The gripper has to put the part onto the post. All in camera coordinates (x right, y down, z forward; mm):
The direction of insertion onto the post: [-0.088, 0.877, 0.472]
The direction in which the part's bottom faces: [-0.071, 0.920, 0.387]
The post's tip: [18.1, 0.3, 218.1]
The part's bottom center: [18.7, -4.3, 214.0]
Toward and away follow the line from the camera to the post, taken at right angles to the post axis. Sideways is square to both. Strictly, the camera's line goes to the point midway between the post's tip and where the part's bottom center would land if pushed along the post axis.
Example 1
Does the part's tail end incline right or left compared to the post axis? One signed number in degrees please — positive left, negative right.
+2
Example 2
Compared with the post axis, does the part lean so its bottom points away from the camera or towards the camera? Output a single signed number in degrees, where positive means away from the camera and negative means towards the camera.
-5
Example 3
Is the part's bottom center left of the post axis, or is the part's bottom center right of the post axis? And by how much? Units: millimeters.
0 mm
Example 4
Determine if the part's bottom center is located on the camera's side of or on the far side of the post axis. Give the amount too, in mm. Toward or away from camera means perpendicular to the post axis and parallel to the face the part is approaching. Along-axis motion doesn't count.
1 mm to the camera's side
